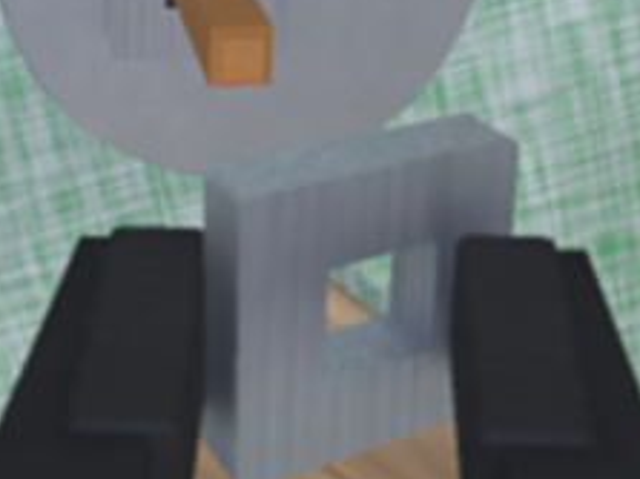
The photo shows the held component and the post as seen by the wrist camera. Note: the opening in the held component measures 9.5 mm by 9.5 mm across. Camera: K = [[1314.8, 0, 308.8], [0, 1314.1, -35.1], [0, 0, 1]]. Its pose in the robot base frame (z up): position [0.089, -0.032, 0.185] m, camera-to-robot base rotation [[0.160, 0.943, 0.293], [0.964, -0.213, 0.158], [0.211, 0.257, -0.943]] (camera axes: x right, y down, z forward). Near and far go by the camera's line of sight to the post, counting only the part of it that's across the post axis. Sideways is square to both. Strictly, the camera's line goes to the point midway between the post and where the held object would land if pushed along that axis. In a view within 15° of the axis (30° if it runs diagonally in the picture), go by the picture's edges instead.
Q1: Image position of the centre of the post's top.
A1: (243, 60)
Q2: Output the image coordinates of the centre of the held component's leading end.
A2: (340, 275)
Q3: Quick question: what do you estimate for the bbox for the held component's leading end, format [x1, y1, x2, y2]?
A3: [200, 108, 474, 449]
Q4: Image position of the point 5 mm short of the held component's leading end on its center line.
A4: (373, 305)
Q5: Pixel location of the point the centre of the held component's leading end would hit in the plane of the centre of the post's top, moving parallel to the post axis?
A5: (246, 82)
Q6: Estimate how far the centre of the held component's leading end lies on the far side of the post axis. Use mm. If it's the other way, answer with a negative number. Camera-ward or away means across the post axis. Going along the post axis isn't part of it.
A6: 3
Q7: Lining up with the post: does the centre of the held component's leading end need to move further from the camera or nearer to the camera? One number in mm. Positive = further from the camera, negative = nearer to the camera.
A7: -3
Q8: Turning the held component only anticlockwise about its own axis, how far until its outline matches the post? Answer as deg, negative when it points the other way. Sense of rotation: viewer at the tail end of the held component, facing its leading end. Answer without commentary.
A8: -2
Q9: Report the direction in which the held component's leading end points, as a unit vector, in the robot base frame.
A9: [-0.09, -0.29, -0.95]
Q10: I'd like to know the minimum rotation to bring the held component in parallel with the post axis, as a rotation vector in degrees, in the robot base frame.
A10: [17, -5, 0]
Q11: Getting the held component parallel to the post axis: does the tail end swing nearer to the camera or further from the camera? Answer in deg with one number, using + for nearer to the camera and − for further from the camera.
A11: 9
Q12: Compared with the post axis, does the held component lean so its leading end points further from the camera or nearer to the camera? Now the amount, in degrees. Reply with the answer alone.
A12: 9° nearer
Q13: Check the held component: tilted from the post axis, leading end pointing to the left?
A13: Yes
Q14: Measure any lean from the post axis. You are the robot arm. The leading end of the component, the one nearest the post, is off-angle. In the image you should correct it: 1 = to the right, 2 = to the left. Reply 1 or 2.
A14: 1
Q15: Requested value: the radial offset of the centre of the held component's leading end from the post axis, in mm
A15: 3
